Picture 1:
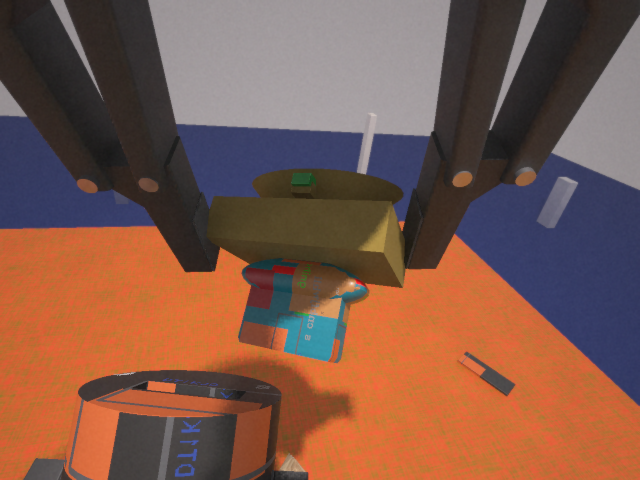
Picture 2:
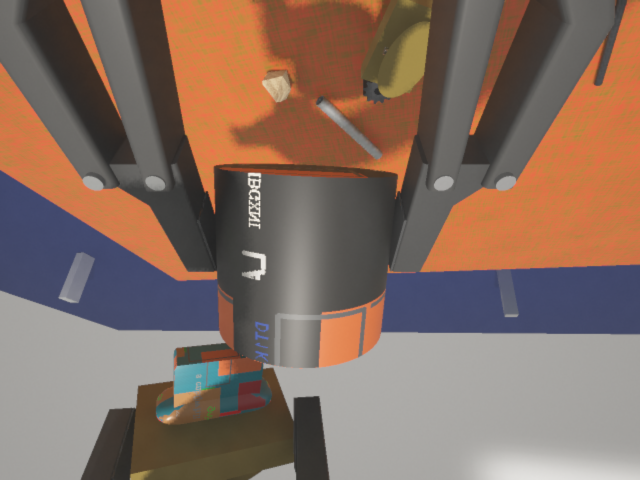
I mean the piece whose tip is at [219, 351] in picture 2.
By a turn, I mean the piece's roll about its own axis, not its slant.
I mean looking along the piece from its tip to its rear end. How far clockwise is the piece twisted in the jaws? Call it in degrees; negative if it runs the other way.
-20
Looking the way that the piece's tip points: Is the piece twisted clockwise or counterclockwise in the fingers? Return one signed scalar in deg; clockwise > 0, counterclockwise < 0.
20
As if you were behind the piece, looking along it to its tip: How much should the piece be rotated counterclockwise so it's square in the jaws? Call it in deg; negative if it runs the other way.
20
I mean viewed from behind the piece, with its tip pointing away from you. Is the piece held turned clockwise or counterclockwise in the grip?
clockwise
